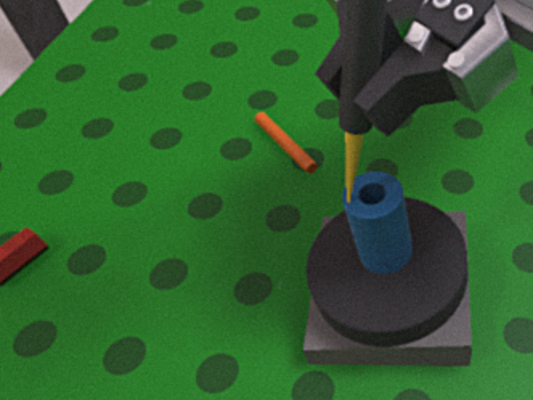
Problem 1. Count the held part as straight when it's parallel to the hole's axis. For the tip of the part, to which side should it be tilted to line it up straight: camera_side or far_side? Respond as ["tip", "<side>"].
["tip", "far_side"]
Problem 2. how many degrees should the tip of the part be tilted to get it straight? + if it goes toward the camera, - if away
-3°
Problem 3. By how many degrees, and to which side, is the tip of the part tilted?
15° to the left
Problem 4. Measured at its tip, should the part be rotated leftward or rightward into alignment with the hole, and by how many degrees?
Rightward, 15°
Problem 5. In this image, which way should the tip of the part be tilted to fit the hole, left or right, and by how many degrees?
Right, 15 degrees
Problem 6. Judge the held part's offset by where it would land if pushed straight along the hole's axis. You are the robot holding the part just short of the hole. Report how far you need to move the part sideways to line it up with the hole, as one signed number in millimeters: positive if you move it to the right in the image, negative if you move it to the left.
+9 mm
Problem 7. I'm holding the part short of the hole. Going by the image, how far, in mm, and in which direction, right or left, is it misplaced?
9 mm, left
